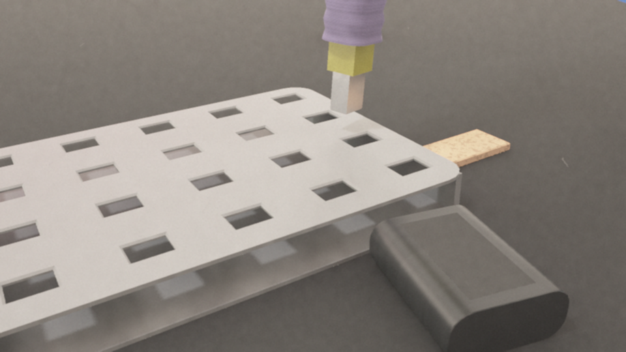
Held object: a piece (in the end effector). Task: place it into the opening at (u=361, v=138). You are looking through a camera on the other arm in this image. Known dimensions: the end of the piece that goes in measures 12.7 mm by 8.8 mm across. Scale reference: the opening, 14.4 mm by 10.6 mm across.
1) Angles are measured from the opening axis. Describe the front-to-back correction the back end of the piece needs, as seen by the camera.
Leaning toward the camera
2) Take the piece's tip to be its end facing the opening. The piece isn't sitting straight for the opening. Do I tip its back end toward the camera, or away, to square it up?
Toward
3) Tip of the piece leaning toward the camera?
Yes
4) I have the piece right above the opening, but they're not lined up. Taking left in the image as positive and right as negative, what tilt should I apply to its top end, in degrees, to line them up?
5°
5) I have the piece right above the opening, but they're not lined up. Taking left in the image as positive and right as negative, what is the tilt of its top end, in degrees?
-5°
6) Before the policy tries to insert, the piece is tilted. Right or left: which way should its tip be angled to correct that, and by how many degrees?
Right, 5 degrees
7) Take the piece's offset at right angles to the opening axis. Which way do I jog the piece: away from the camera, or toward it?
toward
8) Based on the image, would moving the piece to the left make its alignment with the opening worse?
Yes
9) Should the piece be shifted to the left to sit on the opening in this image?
No
